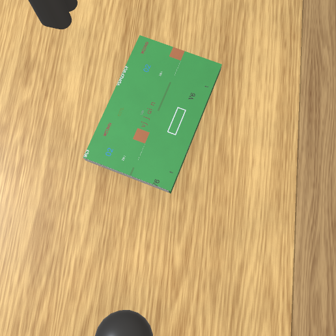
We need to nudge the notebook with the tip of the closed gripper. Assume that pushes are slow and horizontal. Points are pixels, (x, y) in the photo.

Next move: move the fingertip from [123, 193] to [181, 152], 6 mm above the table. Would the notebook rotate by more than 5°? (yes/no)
yes

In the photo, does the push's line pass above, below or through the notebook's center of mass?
Below it

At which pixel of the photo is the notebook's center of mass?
[154, 111]

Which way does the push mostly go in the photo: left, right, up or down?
right
